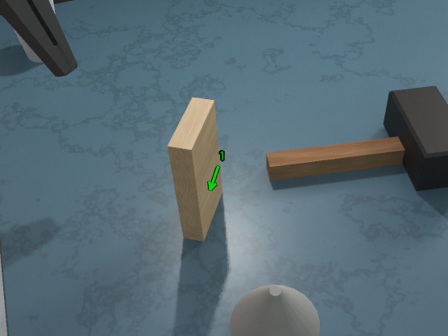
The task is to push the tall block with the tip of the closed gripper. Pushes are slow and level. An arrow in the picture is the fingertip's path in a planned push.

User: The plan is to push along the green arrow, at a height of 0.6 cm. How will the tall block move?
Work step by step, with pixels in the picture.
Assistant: The push goes from (218, 166) to (210, 189).
In the picture, it goes mostly down.
The center of mass is at (198, 171). Projected to the push's height, it's at (203, 210).
The push's line passes through the center of mass.
Pushing down, through the center of mass, slides it with almost no turn.
Answer: It slides along with almost no turn.
